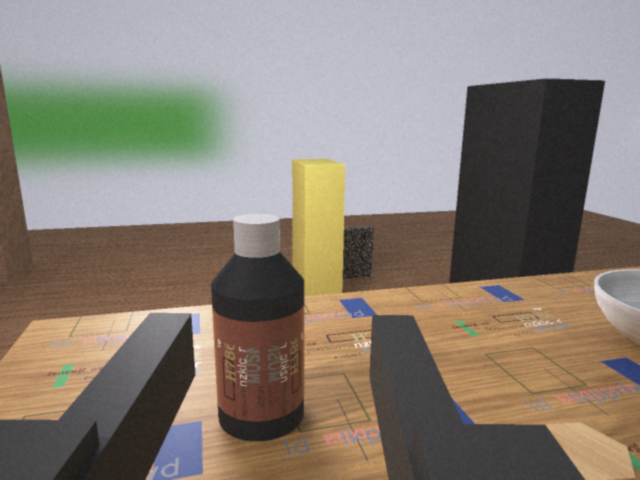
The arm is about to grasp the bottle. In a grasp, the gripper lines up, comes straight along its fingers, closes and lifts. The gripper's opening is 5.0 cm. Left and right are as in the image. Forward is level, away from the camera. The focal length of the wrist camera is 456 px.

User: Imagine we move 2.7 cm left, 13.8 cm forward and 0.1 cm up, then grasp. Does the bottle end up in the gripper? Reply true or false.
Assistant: false

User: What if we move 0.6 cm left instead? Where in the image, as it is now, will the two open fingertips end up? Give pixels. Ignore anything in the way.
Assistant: (170, 344) and (347, 346)

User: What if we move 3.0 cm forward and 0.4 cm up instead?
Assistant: (216, 290) and (361, 291)
